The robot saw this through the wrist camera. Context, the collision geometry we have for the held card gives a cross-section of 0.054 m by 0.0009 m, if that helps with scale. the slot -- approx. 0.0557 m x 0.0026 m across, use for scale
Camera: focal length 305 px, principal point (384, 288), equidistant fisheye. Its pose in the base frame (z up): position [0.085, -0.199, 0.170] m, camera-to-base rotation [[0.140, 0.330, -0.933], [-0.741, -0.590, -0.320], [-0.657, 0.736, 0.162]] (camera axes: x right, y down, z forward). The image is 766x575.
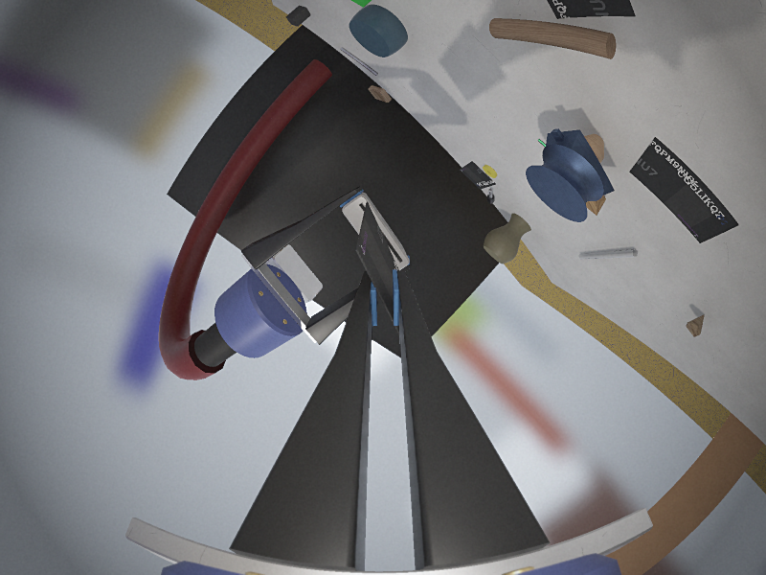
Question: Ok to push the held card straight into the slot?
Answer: Not yet. Tilt the held card's tail end 2.5 deg right and 7.8 deg up in the image, pivoting on its leading end. Twist it 10.6 deg counterclockwise, as seen from its tail end. Move the held card 3 mm down in the image. Then slide it straight in.

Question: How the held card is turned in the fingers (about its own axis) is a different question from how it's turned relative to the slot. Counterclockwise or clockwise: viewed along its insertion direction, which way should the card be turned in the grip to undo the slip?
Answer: It should be turned clockwise in the grip.

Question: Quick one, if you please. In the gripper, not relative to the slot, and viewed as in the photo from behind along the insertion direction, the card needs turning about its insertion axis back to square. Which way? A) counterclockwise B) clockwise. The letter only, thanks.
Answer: B

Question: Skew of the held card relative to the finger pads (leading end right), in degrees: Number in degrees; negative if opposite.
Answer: 0.0

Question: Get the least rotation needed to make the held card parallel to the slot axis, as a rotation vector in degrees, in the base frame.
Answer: [-1, 7, 3]

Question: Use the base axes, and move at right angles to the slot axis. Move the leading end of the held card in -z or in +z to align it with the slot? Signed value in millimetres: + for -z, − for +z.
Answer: -2

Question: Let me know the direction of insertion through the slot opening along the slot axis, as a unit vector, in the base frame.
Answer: [-1.00, -0.05, -0.08]
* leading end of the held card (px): (383, 237)
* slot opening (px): (381, 233)
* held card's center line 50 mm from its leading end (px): (384, 268)
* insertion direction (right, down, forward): [-0.05, -0.36, 0.93]
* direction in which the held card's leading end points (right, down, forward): [-0.01, -0.48, 0.88]
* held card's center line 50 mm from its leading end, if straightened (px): (388, 256)
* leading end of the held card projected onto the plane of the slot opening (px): (381, 230)
